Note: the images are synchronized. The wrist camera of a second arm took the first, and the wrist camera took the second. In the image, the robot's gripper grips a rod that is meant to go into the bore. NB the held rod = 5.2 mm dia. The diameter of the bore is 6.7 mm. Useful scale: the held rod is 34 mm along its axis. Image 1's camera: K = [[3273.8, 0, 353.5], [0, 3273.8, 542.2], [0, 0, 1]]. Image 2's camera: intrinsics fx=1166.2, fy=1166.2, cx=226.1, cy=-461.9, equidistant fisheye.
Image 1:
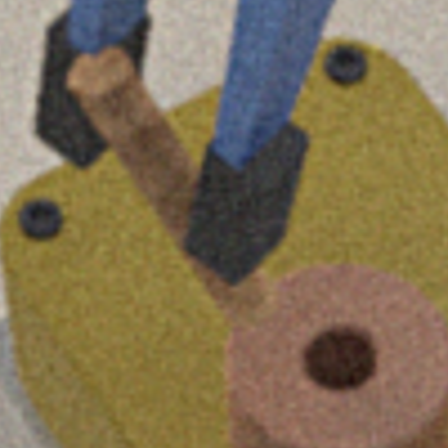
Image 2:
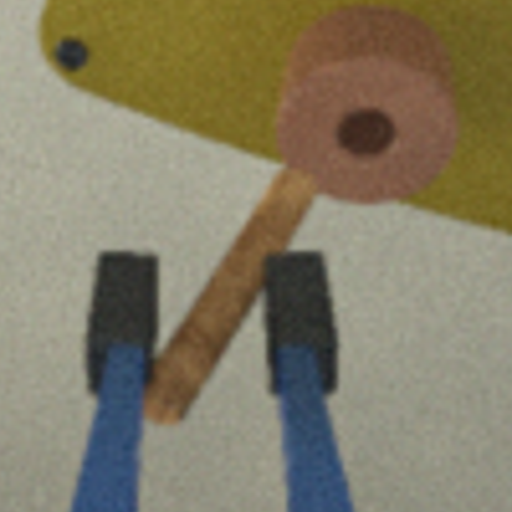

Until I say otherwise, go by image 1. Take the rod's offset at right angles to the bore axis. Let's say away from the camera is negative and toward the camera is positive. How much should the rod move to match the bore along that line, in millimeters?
+2.1 mm

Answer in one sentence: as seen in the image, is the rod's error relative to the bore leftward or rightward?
Its error is leftward.

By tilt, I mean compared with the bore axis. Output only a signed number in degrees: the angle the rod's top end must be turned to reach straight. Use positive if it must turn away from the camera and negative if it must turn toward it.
-4

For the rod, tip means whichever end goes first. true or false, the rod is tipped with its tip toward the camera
true

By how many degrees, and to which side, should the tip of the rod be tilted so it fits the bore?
20° to the left

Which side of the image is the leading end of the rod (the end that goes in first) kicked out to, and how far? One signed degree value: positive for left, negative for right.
-20°
